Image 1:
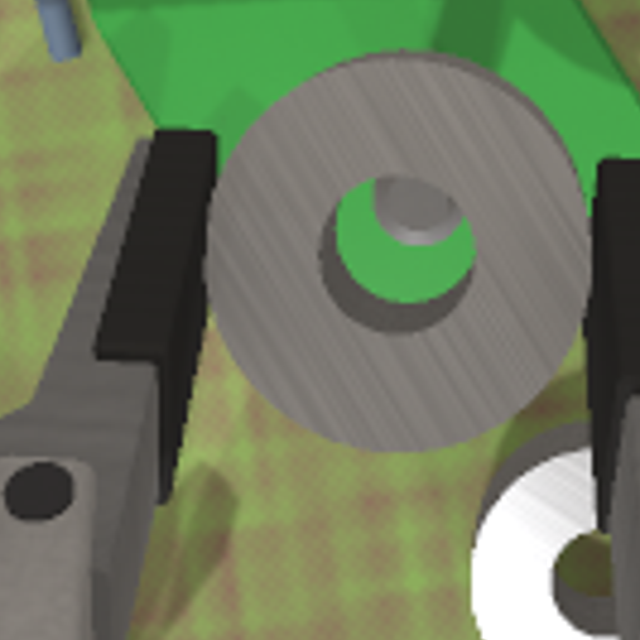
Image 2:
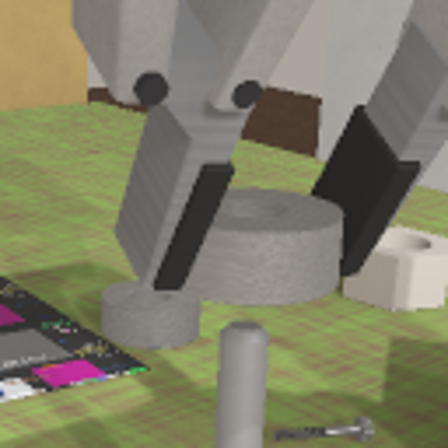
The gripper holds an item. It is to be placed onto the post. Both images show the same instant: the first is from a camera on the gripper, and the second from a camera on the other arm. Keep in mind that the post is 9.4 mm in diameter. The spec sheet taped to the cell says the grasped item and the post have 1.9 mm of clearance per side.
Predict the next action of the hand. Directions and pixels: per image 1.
It's lined up and straight, so push it straight on.
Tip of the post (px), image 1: [418, 201]
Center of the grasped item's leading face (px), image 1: [407, 229]
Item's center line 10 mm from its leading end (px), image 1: [399, 249]
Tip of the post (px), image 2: [244, 325]
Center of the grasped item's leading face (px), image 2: [249, 277]
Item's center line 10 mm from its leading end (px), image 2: [251, 223]
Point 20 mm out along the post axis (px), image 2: [250, 219]
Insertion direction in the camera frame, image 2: [-0.07, 0.89, 0.46]
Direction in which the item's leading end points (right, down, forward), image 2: [-0.06, 0.89, 0.45]
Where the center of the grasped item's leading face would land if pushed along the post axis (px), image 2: [246, 327]
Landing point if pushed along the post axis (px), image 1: [414, 211]
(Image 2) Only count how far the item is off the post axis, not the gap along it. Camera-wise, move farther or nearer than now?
Farther
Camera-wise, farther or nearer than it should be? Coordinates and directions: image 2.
Nearer
